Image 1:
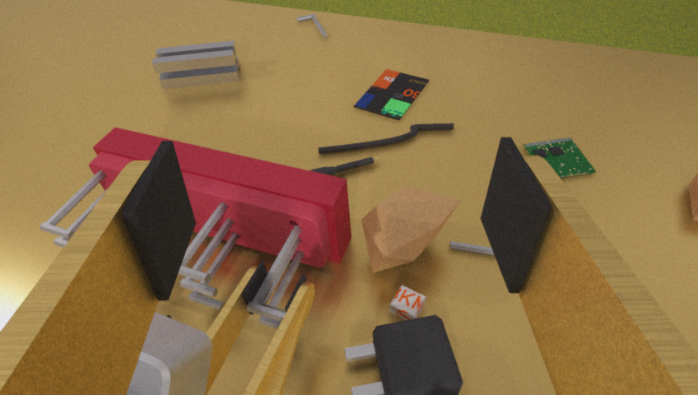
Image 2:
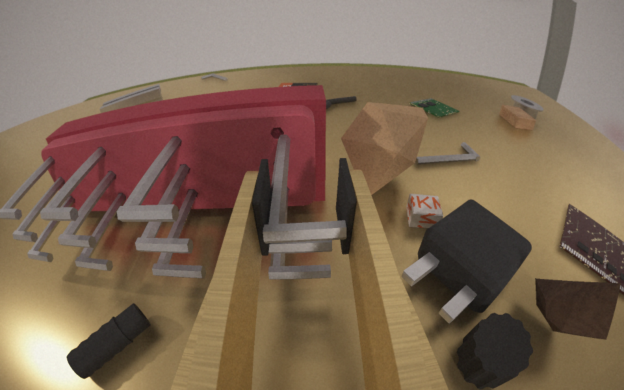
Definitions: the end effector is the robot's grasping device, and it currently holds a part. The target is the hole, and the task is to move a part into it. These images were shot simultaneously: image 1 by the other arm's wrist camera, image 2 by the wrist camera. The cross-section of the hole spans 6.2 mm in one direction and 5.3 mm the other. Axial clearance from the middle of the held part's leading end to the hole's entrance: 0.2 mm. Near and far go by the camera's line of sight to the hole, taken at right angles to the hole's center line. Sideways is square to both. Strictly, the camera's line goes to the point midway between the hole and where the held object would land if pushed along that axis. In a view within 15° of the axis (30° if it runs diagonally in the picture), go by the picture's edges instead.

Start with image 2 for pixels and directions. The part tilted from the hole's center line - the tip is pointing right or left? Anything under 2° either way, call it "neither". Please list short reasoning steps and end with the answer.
Tip at (284, 139)
50 mm back along its center line: (275, 217)
If it were straight, that would be at (275, 217)
The difference has a component of 0.0 px right
At about 3.37 px/mm, that's 0.0 / 3.37 = 0.0 mm
Its tail end leans asin(0.0 / 50) = 0° that way
So: neither
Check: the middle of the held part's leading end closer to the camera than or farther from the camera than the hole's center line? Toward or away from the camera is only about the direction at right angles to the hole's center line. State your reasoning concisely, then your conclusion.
Image 2: tip at (284, 139), hole at (277, 133)
Image 1: tip at (298, 227), hole at (293, 223)
Let g be the gap along the axis, d the offset away from image 2's camera, and s the offset to the right in image 2
s ≈ 3.4 mm
In image 2 it looks 1.8 mm out along the axis: 0.45 g + 0.89 d - 0.03 s = 1.8
In image 1 it looks 0.7 mm out along the axis: 0.85 g + 0.51 d - 0.13 s = 0.7
Solving: g = 0.1 mm, d = 2.1 mm
So: farther
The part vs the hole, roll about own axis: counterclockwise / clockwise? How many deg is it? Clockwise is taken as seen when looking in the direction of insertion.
1° counterclockwise
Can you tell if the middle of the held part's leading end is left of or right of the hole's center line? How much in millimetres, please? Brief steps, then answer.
Tip at (284, 139), hole at (277, 133)
Gap along the axis ≈ 0.2 mm
Pushed straight in, it lands at (284, 138)
Its miss has a component of 7.7 px right
Scale that way ≈ 2.27 px/mm
Offset = 7.7 / 2.27 = 3.4 mm
So: 3.4 mm right
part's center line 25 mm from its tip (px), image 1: (280, 260)
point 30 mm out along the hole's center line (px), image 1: (270, 263)
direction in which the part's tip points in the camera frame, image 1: [0.34, -0.71, 0.62]
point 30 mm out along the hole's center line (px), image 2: (270, 172)
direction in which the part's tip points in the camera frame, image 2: [-0.03, -0.63, 0.78]
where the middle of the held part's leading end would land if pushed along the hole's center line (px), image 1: (298, 227)
